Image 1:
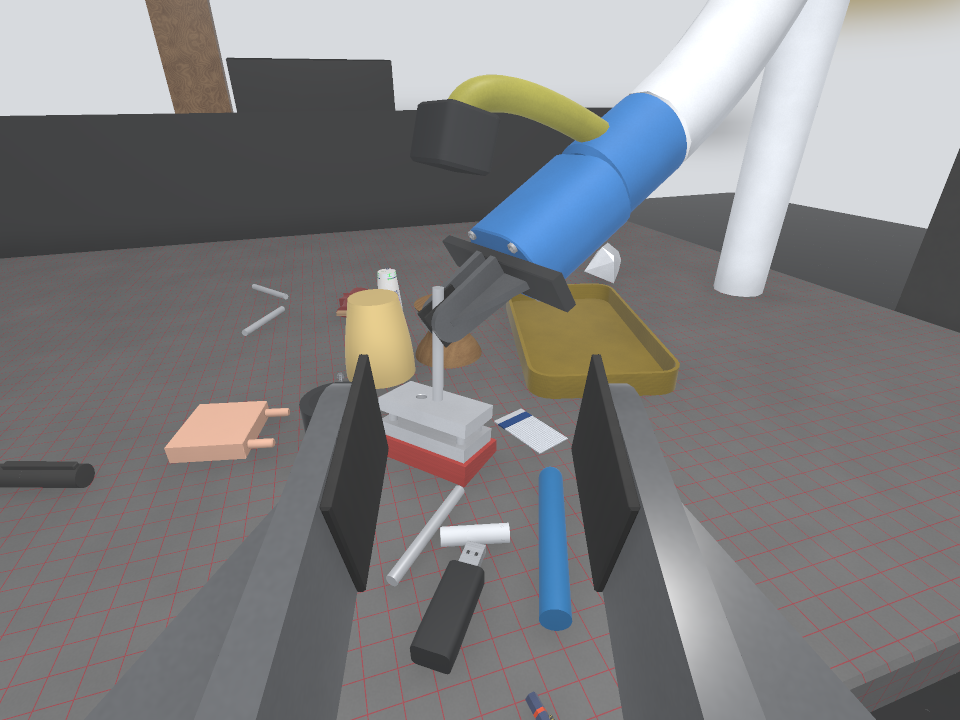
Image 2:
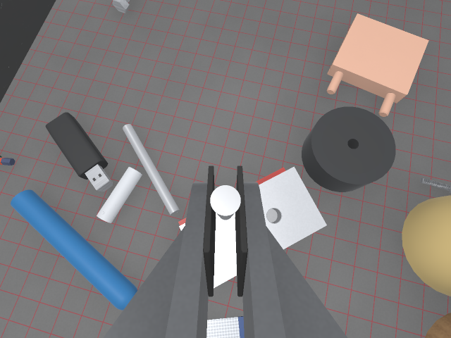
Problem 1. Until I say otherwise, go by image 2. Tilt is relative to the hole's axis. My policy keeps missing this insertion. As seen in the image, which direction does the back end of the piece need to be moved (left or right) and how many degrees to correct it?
Right, 2 degrees
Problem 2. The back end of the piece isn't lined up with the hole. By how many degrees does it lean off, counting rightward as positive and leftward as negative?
-2°
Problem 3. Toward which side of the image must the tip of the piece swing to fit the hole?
Left
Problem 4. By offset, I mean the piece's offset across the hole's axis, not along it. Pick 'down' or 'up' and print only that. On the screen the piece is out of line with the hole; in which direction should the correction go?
down
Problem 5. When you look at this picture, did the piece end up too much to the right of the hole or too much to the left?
left
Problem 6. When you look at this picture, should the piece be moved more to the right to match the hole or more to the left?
right
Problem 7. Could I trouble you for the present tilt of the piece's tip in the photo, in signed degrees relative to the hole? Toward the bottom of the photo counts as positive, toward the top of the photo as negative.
+2°
